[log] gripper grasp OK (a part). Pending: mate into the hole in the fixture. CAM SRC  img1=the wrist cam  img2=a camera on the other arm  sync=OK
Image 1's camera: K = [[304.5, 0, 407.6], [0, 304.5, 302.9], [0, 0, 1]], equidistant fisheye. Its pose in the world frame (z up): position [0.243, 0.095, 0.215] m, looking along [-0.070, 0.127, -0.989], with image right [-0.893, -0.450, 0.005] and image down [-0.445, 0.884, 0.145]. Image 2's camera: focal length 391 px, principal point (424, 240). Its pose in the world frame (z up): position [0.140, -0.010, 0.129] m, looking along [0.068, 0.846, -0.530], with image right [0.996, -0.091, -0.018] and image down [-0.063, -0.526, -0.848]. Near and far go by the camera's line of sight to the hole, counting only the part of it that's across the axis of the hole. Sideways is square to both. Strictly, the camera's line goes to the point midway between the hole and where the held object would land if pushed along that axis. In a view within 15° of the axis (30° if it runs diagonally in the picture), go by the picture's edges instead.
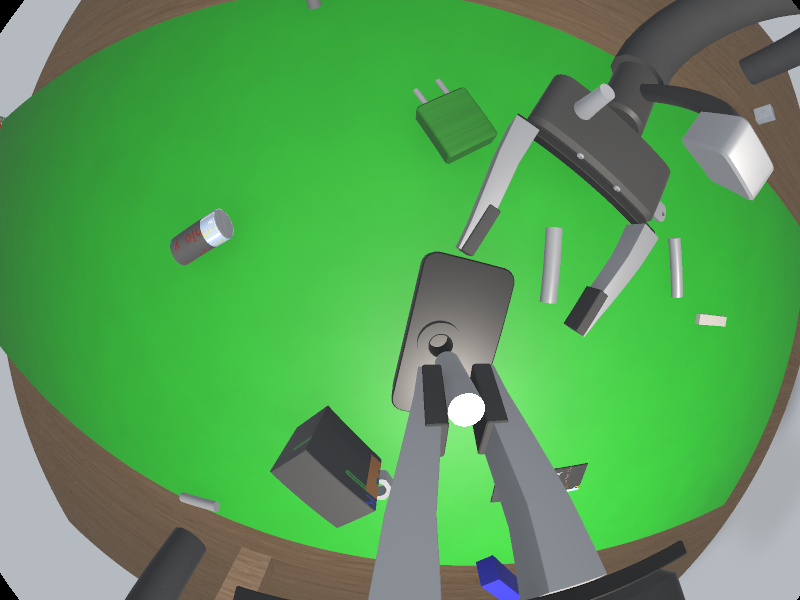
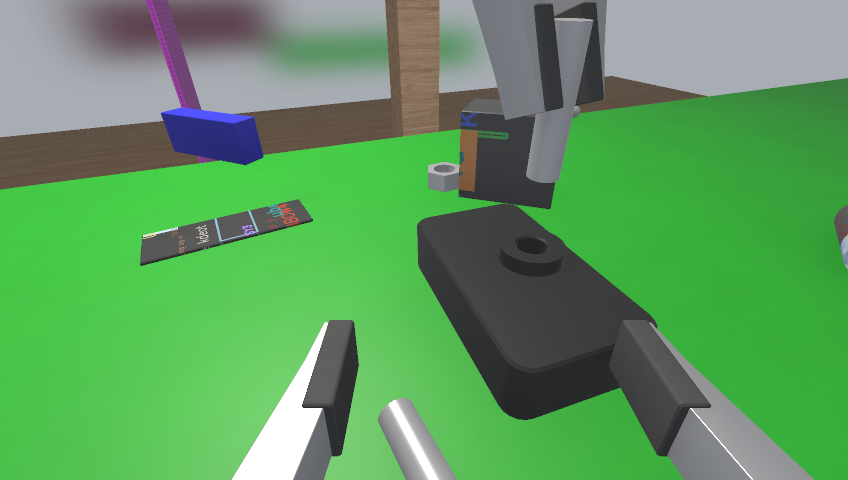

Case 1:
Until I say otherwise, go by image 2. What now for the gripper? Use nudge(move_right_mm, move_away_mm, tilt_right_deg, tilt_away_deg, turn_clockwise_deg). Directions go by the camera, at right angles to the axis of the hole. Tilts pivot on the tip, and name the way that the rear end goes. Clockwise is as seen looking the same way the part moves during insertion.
nudge(-0.1, -0.1, -2, 1, 0)
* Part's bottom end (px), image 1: (447, 363)
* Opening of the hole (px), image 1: (440, 345)
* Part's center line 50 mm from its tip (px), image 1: (464, 403)
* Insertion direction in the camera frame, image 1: [0.00, -0.14, 0.99]
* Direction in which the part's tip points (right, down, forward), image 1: [0.00, -0.11, 0.99]
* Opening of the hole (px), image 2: (532, 244)
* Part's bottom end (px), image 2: (542, 176)
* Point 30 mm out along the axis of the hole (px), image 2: (541, 182)
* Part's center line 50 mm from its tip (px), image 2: (568, 38)
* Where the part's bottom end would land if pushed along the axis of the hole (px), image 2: (532, 244)
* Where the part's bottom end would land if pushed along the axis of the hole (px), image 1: (440, 345)
